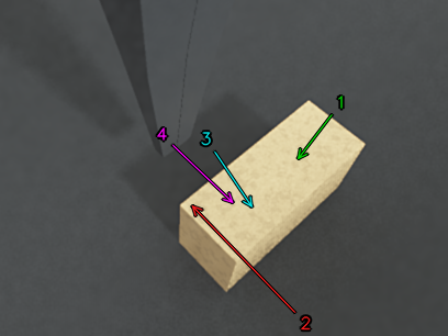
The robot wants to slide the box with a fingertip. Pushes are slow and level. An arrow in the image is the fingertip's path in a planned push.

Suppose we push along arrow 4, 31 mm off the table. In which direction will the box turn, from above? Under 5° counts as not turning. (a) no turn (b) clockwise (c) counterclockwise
c
